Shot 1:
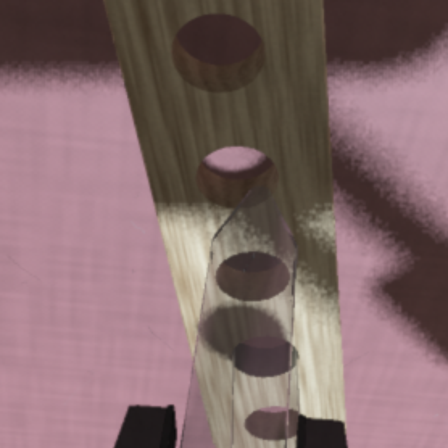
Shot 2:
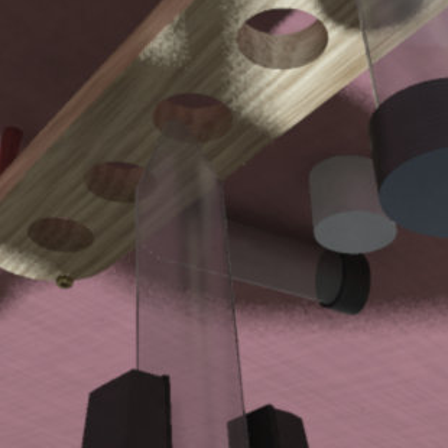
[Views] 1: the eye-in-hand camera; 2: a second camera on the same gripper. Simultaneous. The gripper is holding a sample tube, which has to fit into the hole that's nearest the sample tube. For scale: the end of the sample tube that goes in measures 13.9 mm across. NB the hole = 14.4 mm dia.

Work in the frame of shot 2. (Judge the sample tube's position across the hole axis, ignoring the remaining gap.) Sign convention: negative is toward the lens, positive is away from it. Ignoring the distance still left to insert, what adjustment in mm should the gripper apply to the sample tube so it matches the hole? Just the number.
3
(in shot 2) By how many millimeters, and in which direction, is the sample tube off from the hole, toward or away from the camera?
3 mm toward the camera
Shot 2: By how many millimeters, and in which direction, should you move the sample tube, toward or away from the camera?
3 mm away from the camera
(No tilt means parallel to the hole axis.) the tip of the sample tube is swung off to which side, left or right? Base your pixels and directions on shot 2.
left
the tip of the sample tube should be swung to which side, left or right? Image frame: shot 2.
right
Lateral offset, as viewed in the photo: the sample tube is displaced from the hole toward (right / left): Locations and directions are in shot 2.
Left
